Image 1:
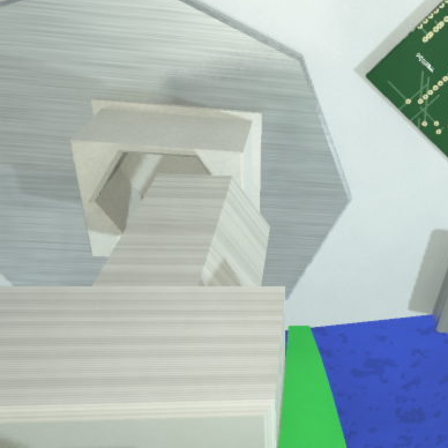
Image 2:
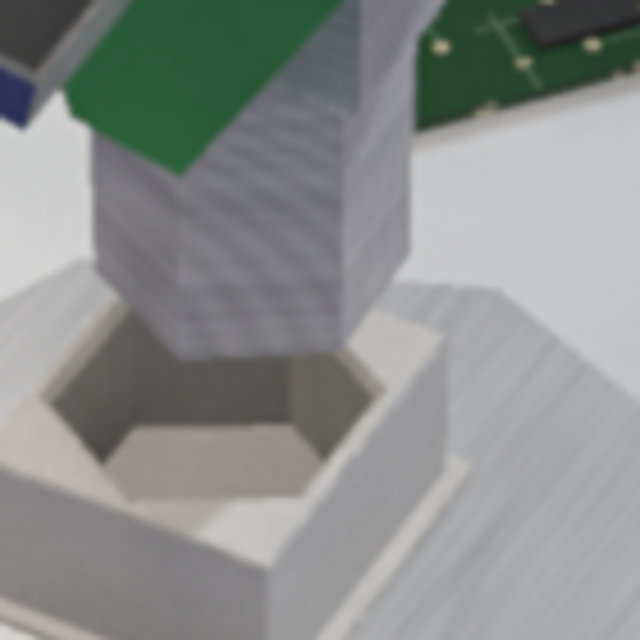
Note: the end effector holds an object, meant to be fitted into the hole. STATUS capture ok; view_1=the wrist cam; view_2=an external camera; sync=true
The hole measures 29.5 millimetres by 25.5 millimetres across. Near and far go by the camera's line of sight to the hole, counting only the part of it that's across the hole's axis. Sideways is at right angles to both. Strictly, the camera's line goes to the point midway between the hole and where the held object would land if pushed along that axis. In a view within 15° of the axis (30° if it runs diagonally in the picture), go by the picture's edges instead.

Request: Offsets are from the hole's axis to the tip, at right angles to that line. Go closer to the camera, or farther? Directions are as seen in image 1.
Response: Farther.

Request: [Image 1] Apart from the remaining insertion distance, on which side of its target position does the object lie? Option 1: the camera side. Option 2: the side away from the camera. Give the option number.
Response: 1

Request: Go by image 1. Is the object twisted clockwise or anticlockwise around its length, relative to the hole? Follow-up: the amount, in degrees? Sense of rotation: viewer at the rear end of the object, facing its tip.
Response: anticlockwise, 3°

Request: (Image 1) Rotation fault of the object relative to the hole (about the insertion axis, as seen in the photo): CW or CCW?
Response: CCW
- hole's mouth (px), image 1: (163, 207)
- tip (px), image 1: (200, 225)
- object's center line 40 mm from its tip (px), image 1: (139, 396)
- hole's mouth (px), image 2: (212, 394)
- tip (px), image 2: (251, 262)
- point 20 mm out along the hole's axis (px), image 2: (210, 225)
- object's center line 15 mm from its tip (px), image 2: (251, 133)
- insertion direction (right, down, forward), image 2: [0.02, 0.65, 0.76]
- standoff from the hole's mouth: 8 mm
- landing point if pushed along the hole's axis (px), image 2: (252, 325)
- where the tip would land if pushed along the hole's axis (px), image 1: (208, 205)
